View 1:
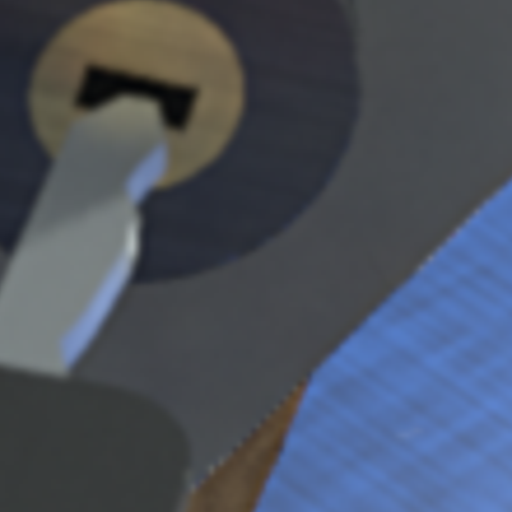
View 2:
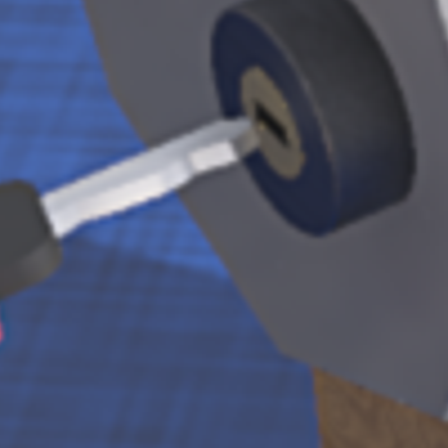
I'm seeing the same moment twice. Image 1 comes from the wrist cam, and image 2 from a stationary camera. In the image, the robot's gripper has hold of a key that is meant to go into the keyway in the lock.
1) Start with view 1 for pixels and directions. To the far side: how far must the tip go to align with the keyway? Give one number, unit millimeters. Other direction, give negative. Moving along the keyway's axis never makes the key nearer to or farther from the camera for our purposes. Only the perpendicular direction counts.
0.0

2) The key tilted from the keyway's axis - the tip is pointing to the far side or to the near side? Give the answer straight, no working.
near side

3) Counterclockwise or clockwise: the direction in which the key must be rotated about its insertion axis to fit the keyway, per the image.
clockwise

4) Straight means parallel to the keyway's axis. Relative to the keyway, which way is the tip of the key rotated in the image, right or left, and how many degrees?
Right, 18 degrees

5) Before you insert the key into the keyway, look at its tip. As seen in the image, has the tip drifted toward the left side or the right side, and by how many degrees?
The right side, 18 degrees
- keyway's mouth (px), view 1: [136, 97]
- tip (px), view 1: [138, 116]
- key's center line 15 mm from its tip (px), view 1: [68, 288]
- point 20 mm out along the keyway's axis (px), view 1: [155, 294]
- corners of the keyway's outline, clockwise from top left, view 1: [86, 61], [201, 87], [185, 132], [71, 107]
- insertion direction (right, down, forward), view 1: [0.01, -0.68, 0.73]
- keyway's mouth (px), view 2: [271, 123]
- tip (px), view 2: [254, 131]
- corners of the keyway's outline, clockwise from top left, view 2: [253, 96], [286, 127], [289, 150], [256, 119]
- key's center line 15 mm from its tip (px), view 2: [122, 187]
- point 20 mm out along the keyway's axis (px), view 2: [105, 194]
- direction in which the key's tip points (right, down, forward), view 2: [0.92, -0.39, 0.07]
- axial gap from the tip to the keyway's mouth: 2.1 mm
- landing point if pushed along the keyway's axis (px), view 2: [271, 124]
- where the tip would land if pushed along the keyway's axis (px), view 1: [136, 98]
